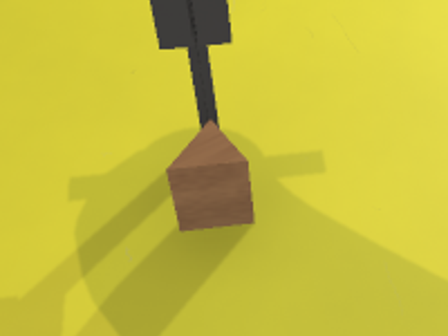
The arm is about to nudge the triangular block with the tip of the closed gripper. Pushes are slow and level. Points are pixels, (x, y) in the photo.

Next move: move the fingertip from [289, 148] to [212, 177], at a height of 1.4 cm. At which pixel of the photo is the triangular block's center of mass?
[213, 181]

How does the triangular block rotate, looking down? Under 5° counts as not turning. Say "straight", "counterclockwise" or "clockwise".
counterclockwise
